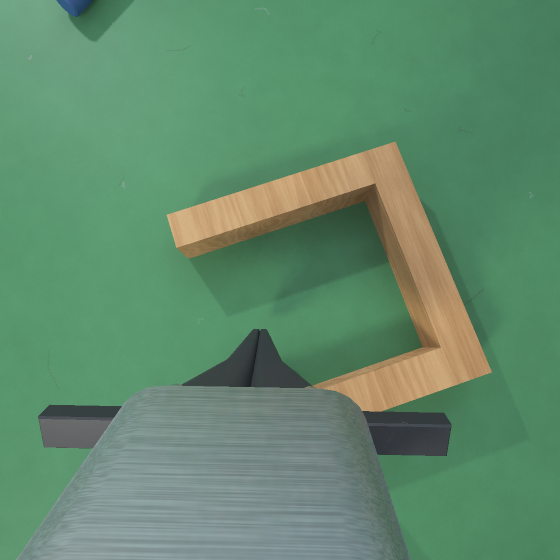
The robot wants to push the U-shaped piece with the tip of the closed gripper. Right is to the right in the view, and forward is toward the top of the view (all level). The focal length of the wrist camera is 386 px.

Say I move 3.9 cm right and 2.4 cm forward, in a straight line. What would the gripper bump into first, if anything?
Nothing

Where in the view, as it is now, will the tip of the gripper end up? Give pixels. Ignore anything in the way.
(349, 277)

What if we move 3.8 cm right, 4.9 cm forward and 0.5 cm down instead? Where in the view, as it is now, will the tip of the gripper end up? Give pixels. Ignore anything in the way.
(344, 225)
